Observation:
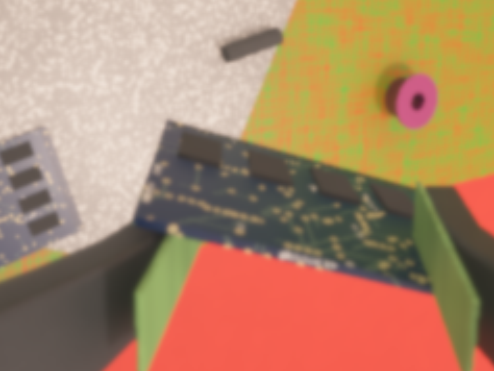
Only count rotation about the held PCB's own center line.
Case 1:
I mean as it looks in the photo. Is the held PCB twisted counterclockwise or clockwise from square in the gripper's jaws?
clockwise
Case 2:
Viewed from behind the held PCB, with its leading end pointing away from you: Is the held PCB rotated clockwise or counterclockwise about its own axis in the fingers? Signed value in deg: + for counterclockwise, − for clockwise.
-17
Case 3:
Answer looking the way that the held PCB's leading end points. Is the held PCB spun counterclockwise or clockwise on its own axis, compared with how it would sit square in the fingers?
clockwise
